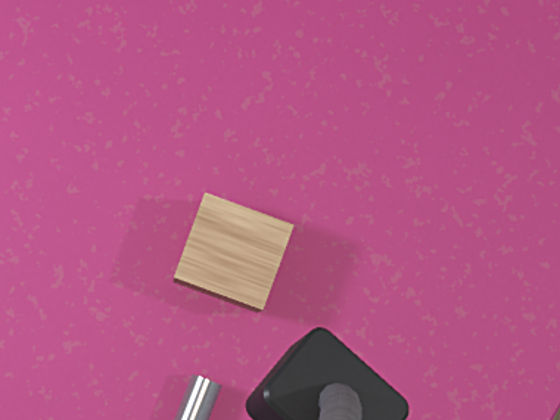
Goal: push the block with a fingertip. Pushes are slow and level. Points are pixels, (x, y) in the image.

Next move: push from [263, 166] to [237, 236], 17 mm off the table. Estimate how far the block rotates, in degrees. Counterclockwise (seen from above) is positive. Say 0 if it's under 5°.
0
